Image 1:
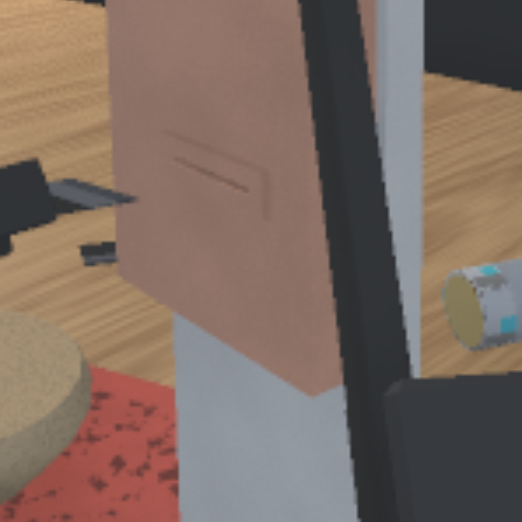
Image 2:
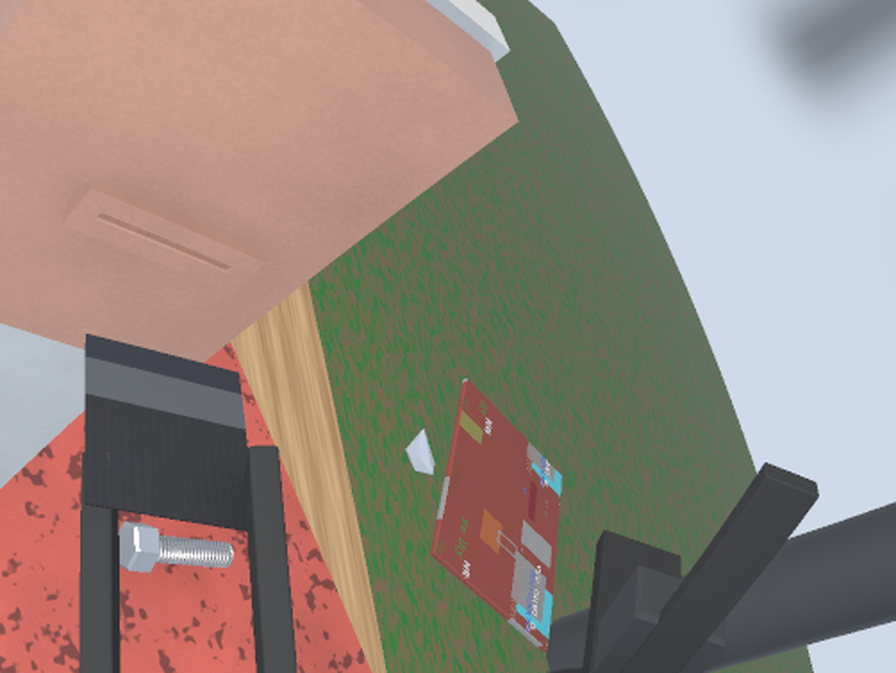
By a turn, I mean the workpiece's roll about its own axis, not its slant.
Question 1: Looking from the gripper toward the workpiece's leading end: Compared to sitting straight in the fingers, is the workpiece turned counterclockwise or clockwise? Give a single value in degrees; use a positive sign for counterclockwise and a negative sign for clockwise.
-27
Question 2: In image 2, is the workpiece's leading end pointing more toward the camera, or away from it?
away
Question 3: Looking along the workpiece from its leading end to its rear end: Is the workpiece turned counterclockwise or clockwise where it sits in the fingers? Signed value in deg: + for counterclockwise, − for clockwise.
+27
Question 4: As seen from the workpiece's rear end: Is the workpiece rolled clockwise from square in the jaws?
yes
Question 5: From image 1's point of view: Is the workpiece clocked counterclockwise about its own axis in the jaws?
no
